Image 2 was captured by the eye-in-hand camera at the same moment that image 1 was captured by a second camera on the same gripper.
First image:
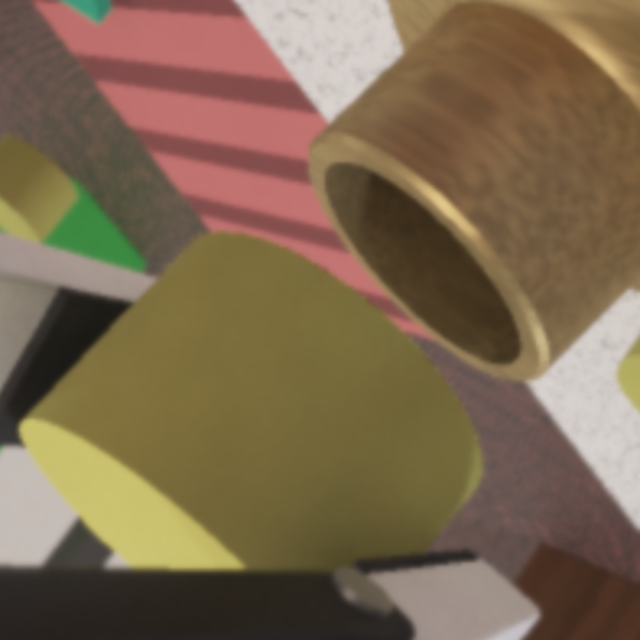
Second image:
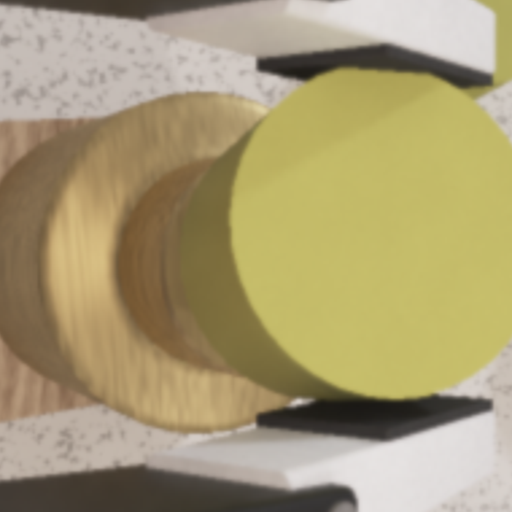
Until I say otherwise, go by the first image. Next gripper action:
Tilt the grasped cap's tail end 4° toward the top of the picture and 10° further from the camera, pivoting on its leading end. Shift the grasped cap 1.1 mm toward the top of the picture. Then slide it straight on.
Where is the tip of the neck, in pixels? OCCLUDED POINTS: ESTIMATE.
[419, 266]
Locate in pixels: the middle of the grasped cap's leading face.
[329, 371]
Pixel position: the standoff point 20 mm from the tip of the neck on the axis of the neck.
[275, 408]
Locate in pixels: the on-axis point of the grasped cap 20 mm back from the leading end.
[197, 523]
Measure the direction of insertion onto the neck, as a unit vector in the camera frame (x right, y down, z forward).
[0.71, -0.70, 0.09]
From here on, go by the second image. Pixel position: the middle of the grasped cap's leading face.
[320, 258]
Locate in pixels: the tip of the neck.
[274, 265]
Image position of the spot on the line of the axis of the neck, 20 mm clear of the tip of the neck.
[342, 268]
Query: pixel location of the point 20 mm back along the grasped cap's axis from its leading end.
[381, 233]
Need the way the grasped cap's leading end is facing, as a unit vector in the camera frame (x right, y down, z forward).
[-0.41, 0.15, 0.90]
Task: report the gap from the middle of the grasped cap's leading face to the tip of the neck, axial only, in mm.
13.8 mm
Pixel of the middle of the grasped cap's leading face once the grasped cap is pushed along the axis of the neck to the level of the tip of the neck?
[274, 256]
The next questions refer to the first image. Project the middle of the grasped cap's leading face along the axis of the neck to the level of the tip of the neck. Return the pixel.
[428, 274]
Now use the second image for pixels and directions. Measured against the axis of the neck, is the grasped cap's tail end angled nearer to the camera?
Yes
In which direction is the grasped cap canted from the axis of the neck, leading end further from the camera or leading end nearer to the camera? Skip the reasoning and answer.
Further
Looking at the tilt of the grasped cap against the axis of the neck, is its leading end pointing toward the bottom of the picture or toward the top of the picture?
Down
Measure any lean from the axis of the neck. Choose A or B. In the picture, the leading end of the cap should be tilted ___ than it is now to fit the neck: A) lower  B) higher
B
